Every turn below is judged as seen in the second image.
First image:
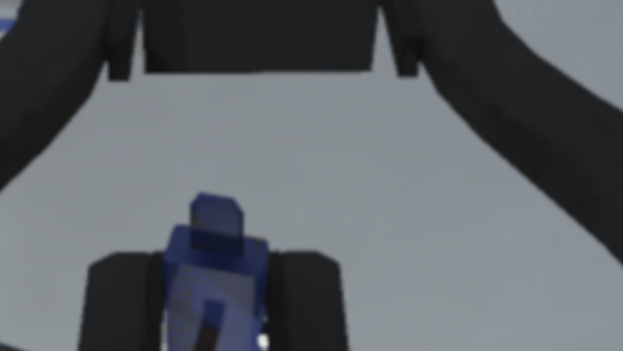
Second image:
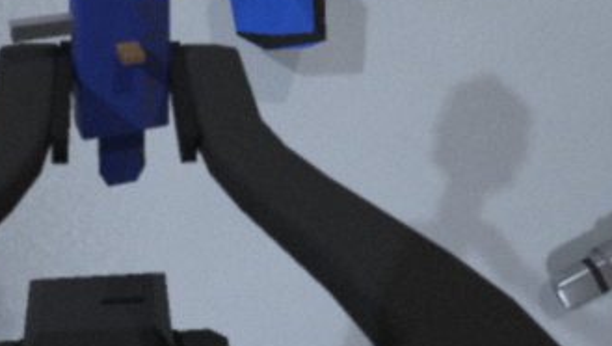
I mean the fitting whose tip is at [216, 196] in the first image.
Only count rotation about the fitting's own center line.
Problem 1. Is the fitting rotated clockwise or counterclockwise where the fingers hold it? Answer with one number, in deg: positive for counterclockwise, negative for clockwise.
14
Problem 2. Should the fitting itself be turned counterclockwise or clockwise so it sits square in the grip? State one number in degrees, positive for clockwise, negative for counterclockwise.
14
